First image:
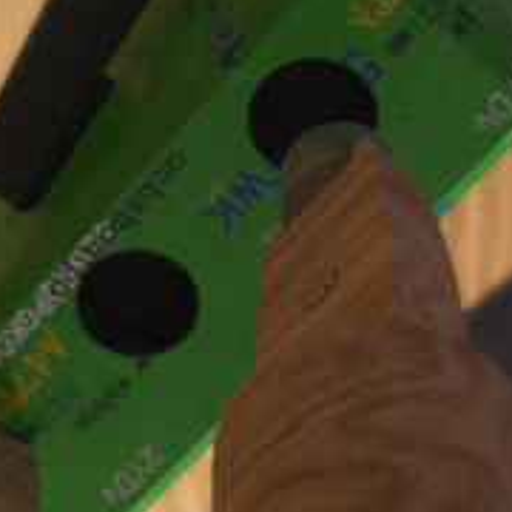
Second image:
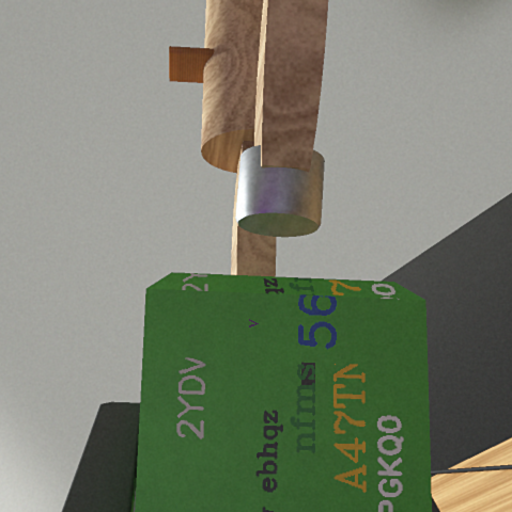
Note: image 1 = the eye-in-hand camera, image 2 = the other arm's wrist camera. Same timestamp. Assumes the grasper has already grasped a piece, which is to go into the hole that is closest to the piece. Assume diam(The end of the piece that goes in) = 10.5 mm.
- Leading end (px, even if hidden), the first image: (339, 176)
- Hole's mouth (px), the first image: (312, 118)
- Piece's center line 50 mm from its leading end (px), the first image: (376, 480)
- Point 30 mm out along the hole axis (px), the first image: (329, 282)
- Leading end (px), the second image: (277, 225)
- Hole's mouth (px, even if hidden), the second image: (292, 307)
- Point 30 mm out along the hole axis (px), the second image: (294, 82)
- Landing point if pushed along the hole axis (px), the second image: (276, 305)
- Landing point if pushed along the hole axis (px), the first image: (333, 126)

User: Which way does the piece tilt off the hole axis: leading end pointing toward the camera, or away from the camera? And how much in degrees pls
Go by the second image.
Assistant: Away, 2.0°

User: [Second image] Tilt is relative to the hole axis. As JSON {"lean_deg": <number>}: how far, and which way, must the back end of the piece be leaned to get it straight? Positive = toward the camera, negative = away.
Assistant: {"lean_deg": -2.0}

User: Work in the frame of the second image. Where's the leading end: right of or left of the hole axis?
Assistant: Left

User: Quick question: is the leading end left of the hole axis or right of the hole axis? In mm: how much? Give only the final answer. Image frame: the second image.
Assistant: Left, 1.9 mm

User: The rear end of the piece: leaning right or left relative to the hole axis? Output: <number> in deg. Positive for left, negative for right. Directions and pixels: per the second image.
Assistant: -3.0

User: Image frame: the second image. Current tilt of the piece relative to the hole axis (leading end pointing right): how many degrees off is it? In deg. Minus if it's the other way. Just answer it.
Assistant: -3.0

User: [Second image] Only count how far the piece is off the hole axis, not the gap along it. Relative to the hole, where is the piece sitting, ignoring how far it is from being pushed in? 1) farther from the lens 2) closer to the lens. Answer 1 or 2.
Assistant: 2

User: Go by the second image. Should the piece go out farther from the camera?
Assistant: Yes

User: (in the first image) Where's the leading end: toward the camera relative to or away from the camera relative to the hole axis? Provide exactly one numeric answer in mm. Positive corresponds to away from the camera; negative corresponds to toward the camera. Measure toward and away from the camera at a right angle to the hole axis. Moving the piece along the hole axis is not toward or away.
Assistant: +1.0

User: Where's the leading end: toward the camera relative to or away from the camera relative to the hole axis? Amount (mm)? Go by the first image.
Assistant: Away, 1.0 mm

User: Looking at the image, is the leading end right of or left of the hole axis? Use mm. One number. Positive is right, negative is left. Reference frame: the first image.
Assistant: +1.8

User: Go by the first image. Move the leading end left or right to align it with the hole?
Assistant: Left
